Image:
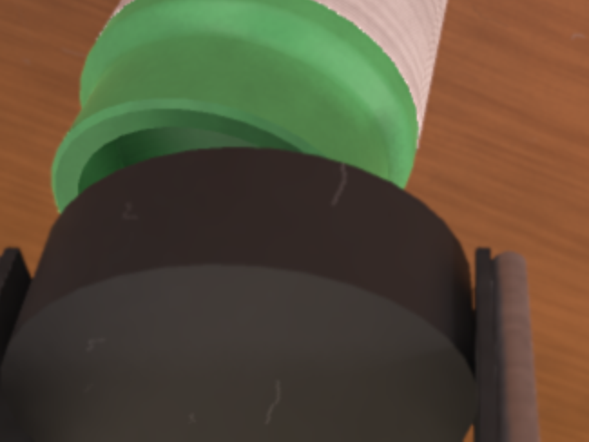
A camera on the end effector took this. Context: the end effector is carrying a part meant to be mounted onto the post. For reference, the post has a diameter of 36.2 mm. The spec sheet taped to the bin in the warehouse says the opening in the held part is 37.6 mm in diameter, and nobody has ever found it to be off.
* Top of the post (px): (209, 224)
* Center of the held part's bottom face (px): (262, 288)
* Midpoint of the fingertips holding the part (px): (261, 318)
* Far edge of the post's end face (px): (182, 308)
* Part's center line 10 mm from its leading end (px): (248, 381)
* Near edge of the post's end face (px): (243, 121)
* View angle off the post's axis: 53°
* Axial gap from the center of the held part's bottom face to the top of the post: 10 mm
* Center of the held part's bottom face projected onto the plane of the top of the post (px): (286, 212)
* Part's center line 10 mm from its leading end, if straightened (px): (233, 378)
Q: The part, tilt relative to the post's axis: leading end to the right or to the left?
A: Left
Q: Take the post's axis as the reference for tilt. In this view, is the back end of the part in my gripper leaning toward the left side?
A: No
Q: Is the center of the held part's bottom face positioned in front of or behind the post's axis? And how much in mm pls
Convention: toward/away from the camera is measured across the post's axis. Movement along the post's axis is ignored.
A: 6 mm in front
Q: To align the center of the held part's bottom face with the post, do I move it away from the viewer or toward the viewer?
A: Away
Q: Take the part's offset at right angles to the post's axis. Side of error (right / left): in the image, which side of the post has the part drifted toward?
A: Right
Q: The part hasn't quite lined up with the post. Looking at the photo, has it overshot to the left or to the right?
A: It has overshot to the right.
